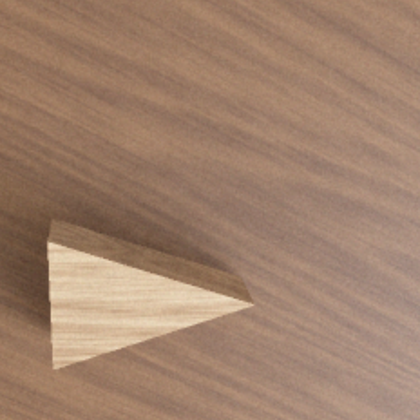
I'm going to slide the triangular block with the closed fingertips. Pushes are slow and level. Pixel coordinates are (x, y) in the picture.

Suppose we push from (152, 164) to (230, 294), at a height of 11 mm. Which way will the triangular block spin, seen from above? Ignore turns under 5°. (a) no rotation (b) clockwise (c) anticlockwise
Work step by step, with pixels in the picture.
In the picture, it goes mostly down.
The center of mass is at (117, 292).
The push's line passes right of the center of mass.
Pushing down, right of the center of mass, turns it clockwise.
Answer: b
